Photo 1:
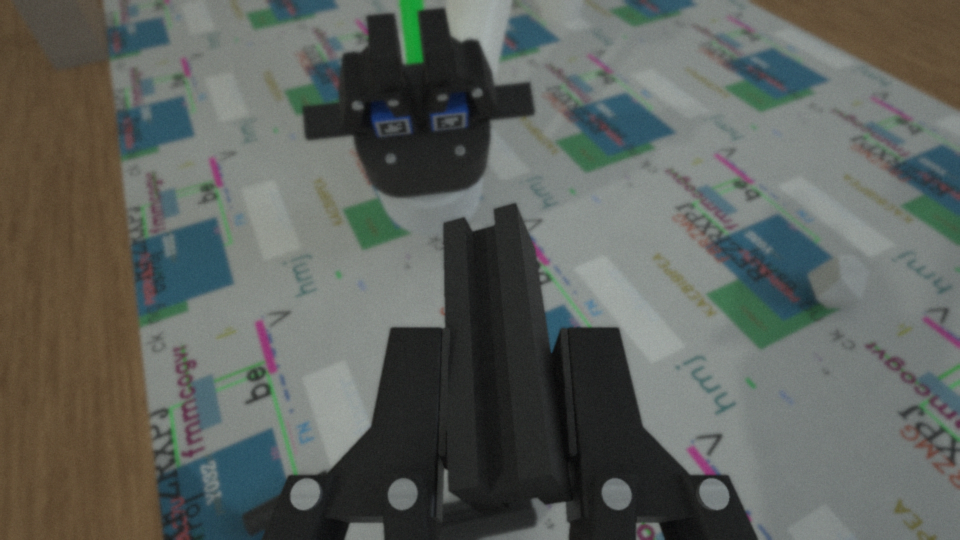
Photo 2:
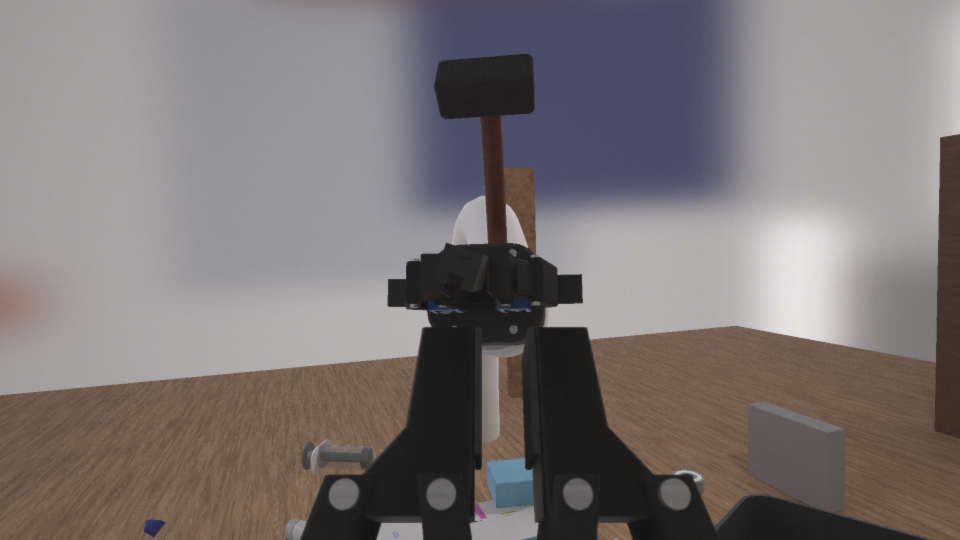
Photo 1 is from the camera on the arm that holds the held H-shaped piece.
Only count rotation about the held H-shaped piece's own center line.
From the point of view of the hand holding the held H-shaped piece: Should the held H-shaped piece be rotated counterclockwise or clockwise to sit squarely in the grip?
clockwise
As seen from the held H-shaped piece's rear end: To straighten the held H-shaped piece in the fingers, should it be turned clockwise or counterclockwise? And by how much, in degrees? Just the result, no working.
19° clockwise
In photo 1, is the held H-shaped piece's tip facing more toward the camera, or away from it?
away
